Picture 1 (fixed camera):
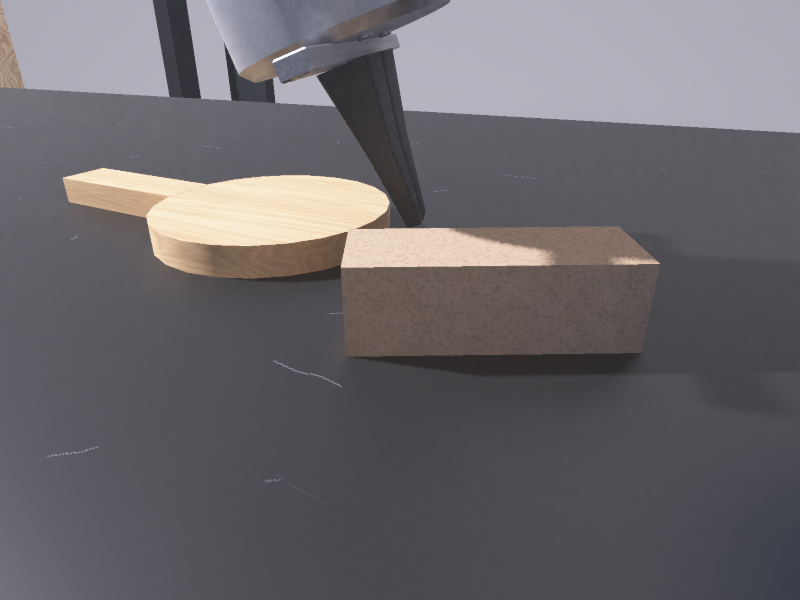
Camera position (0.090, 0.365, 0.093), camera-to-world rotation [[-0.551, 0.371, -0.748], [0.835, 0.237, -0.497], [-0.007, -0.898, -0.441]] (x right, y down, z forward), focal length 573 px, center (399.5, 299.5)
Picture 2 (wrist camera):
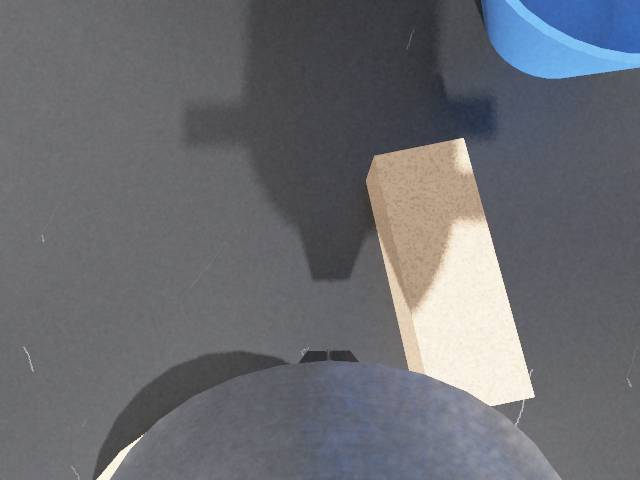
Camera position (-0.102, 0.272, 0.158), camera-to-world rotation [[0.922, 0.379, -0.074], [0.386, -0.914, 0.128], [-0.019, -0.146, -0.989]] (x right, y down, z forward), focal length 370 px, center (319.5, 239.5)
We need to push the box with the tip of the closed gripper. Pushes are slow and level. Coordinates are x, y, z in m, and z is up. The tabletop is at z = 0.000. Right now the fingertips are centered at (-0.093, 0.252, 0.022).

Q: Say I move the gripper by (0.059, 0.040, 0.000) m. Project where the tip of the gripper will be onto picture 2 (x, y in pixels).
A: (524, 316)

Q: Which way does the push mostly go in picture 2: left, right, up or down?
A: right

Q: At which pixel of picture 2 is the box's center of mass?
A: (437, 272)

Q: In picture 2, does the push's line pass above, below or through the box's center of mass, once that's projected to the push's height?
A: Below it

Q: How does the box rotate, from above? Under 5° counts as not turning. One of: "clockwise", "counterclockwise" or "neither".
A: counterclockwise
